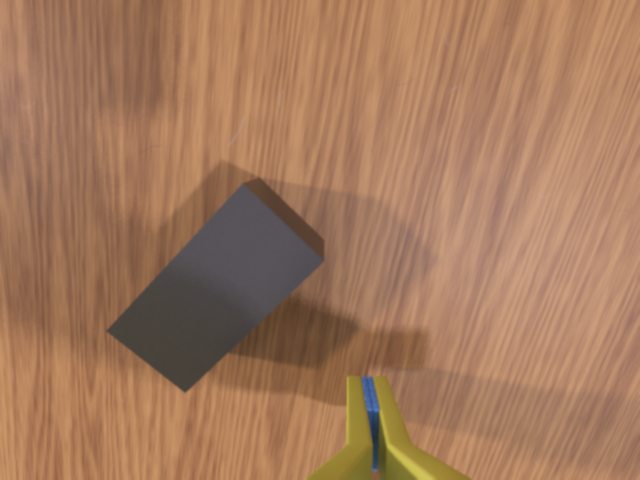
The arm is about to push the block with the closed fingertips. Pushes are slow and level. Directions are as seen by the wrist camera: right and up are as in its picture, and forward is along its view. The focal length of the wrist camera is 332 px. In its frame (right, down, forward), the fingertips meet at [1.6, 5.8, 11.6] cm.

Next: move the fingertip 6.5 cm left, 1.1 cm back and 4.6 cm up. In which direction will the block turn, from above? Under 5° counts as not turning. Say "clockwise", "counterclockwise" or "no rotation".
clockwise

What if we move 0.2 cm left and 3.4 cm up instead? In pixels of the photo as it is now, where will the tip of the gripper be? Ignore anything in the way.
[359, 305]

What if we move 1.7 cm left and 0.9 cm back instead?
[317, 417]

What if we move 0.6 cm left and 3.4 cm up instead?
[349, 307]
